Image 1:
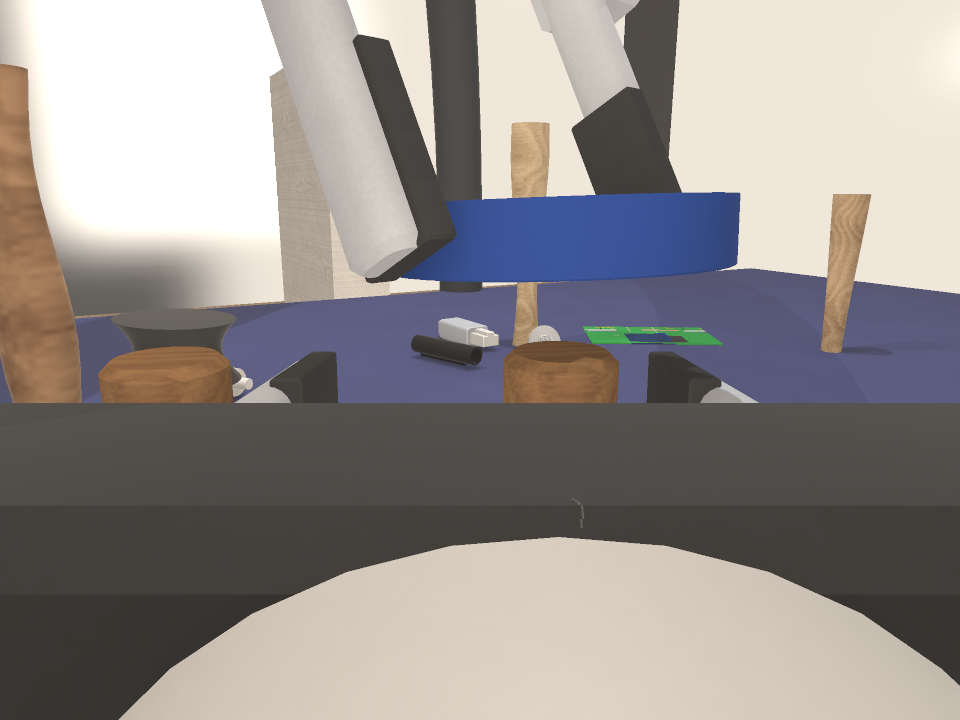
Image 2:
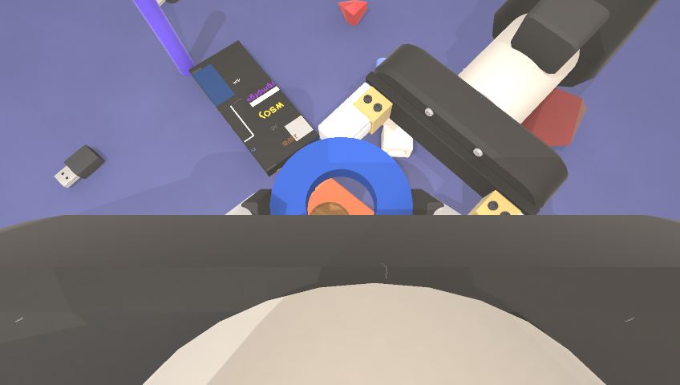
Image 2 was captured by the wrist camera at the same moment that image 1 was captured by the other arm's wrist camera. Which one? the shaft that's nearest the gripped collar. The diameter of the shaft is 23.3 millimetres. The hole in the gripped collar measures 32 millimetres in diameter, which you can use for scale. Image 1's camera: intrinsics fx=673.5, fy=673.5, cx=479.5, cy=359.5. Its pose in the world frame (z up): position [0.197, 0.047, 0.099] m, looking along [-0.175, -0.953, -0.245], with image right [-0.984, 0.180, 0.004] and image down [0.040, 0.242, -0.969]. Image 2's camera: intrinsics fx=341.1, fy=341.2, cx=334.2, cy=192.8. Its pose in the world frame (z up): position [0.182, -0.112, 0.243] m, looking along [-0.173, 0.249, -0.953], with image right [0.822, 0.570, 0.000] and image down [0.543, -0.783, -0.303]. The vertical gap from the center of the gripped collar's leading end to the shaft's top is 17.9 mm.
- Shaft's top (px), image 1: (561, 351)
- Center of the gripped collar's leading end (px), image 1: (555, 265)
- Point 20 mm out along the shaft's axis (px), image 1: (564, 251)
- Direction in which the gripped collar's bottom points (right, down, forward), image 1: [0.03, 0.98, 0.21]
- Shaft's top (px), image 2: (329, 222)
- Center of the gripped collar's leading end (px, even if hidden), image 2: (340, 208)
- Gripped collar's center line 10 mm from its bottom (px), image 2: (341, 204)
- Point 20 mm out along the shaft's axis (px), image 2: (328, 212)
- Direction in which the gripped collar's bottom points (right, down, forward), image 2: [0.00, 0.25, 0.97]
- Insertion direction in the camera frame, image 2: [0.00, 0.30, 0.95]
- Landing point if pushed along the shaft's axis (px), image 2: (340, 217)
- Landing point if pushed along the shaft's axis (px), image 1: (552, 358)
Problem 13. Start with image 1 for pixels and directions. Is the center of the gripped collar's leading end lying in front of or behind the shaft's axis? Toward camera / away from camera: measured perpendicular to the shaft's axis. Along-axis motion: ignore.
In front
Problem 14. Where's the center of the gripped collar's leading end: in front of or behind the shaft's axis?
In front
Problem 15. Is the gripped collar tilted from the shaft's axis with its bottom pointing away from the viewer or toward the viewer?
Toward
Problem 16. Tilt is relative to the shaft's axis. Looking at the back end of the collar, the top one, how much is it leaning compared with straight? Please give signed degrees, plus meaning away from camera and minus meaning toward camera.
+2.0°
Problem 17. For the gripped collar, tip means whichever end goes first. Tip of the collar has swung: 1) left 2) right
2
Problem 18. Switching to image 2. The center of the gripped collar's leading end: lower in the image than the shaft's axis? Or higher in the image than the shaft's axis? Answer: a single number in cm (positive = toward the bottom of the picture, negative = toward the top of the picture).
-0.25
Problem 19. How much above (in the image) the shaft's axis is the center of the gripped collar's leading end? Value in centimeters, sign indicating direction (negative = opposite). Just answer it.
0.25
